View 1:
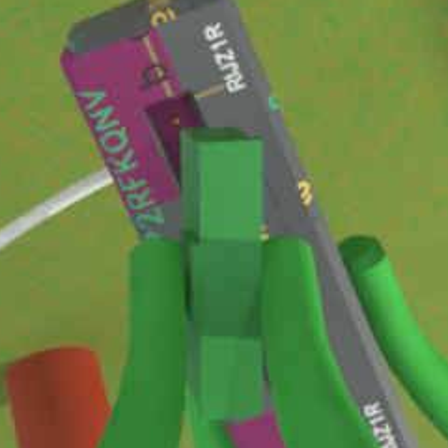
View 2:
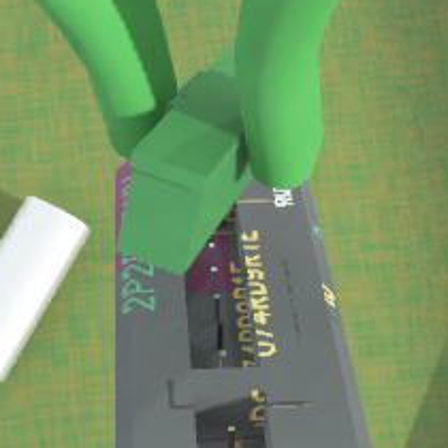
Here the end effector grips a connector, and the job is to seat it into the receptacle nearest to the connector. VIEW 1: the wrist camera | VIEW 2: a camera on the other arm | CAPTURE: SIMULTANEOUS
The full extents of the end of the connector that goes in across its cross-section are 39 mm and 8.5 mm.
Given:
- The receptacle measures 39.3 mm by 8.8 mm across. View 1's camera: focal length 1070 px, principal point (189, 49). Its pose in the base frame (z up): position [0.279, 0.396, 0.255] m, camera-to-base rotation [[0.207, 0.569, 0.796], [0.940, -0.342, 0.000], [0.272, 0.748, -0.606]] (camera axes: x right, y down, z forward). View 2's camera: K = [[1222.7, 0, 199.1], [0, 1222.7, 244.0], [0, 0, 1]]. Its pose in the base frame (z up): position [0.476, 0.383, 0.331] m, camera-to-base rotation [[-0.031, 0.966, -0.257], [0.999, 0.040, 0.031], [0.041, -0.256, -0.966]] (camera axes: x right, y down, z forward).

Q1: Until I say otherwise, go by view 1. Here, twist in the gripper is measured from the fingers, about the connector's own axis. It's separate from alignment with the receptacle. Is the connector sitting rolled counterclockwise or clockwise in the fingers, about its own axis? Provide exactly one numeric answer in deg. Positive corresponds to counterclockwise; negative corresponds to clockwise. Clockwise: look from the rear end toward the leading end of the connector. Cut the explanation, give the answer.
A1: 0.5
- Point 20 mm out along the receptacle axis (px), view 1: (218, 252)
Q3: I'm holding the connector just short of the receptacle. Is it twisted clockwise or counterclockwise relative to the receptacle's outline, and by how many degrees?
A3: Clockwise, 22.9 degrees.
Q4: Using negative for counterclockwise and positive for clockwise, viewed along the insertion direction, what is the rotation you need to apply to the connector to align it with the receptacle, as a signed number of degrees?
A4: -22.9°
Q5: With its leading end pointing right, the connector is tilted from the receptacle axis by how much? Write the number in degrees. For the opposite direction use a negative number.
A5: -10.7
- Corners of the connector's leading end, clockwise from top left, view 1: (180, 128), (235, 126), (235, 370), (183, 375)
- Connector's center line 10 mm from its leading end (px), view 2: (218, 128)
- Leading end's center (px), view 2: (202, 195)
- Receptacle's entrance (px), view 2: (215, 273)
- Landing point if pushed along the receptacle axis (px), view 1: (204, 216)
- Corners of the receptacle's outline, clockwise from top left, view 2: (178, 196), (236, 195), (261, 366), (191, 369)
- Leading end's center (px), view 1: (208, 251)
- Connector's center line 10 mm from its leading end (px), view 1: (224, 272)
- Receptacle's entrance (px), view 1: (211, 202)
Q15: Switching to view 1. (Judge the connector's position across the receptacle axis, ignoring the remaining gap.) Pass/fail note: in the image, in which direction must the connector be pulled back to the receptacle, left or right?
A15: Right
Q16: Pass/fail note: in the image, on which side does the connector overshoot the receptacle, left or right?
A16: Left
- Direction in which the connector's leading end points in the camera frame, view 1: [-0.21, -0.12, 0.97]
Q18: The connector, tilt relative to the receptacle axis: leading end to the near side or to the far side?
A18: Far side
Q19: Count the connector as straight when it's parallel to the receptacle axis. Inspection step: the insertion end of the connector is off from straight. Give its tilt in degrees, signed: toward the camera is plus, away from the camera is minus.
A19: -4.9°
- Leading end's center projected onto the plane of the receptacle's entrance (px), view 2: (201, 282)
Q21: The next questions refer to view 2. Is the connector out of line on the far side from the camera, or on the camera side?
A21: On the camera side, 2 mm.
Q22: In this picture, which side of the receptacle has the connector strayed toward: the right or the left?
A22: It has strayed toward the left.
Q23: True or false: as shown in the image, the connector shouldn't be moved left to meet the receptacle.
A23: True
